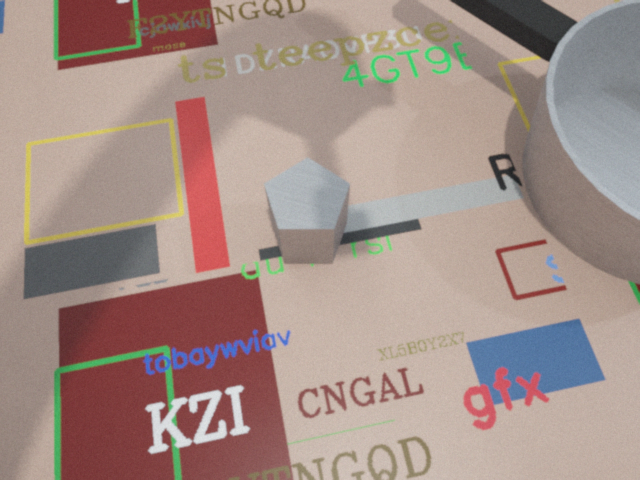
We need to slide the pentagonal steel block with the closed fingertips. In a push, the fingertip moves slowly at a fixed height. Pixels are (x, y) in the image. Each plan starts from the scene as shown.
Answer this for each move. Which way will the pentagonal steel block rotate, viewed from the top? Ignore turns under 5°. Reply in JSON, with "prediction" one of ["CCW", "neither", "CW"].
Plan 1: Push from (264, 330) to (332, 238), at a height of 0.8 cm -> {"prediction": "CCW"}
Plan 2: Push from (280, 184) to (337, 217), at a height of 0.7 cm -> {"prediction": "CW"}
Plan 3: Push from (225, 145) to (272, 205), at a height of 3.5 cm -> {"prediction": "CCW"}
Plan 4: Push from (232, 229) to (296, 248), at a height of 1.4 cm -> {"prediction": "CCW"}
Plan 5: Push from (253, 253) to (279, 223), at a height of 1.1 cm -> {"prediction": "CW"}
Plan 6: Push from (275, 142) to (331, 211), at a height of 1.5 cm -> {"prediction": "CW"}
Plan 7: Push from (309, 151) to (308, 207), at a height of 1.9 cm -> {"prediction": "neither"}
